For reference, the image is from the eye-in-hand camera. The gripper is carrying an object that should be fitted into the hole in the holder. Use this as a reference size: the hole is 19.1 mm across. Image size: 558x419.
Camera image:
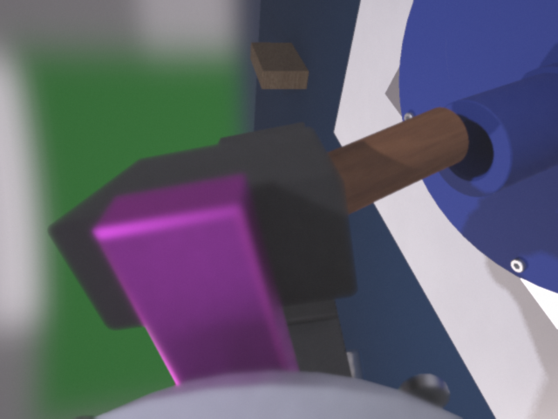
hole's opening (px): (465, 150)
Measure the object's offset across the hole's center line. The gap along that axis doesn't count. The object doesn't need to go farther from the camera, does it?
Yes, it does.
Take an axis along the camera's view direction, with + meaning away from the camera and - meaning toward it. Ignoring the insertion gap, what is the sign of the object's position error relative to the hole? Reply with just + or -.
-
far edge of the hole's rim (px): (445, 157)
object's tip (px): (444, 136)
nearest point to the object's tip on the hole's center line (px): (448, 156)
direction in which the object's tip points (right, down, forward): [0.88, -0.39, 0.29]
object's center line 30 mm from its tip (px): (367, 170)
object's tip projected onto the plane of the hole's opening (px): (461, 130)
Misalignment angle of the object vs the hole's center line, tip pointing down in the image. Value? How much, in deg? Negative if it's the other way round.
-4
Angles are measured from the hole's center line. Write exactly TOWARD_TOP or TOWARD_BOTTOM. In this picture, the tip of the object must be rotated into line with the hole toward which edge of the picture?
TOWARD_BOTTOM
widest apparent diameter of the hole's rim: 59 px
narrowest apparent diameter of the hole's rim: 46 px
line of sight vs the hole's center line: 45°
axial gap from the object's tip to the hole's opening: 7 mm
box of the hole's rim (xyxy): [443, 121, 491, 178]
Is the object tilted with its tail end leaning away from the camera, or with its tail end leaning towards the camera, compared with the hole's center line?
away
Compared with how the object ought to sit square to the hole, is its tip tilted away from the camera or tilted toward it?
Toward it
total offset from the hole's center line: 7 mm
